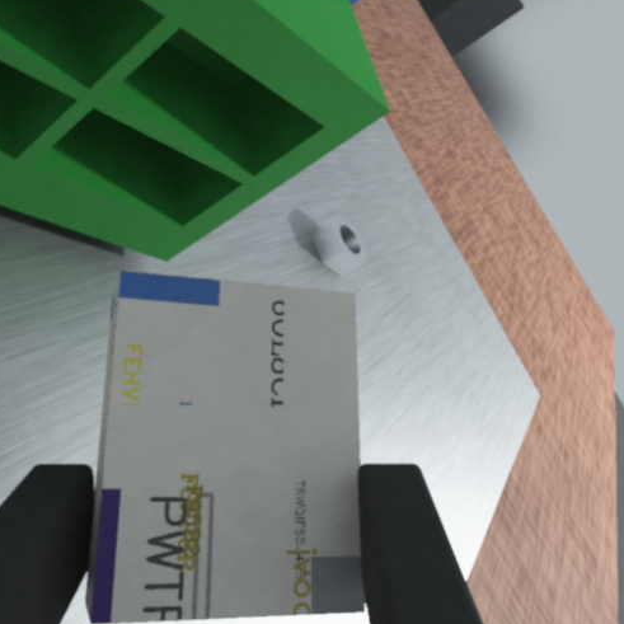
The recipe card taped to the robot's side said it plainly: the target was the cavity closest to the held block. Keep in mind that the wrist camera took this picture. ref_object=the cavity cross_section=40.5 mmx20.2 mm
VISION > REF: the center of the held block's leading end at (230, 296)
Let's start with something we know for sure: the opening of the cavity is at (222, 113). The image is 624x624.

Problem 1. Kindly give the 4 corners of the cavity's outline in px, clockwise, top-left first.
(104, 97), (180, 27), (325, 126), (253, 176)

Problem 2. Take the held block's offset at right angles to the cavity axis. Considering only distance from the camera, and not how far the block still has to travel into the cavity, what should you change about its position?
Move it closer to the camera

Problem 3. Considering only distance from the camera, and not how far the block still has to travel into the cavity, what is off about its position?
It is too far from the camera

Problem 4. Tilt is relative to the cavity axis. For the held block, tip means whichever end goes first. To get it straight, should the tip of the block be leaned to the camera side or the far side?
Lean it 10° to the far side.

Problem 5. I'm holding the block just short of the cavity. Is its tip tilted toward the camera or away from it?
Toward the camera.

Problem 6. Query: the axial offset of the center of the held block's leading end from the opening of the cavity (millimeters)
38.4 mm

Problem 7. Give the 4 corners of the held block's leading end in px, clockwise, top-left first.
(121, 269), (355, 292), (317, 317), (112, 299)

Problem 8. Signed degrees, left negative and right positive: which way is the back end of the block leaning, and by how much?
-12°

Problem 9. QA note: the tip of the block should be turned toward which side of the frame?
Left

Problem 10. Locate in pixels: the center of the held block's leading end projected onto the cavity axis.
(259, 287)

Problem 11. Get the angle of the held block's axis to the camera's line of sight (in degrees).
74°

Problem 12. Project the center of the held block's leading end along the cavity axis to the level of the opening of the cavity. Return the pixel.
(198, 122)

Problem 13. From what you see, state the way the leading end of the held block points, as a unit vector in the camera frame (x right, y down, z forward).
[0.01, -0.95, 0.32]

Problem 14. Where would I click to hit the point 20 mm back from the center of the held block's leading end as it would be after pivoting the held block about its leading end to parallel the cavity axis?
(252, 411)

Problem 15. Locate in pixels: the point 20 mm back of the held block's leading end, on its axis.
(226, 418)

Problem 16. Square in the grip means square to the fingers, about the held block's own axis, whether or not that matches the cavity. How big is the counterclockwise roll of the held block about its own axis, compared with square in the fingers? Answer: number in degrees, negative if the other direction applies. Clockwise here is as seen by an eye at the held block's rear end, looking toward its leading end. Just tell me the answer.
-20

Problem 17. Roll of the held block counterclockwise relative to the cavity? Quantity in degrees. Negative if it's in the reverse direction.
33
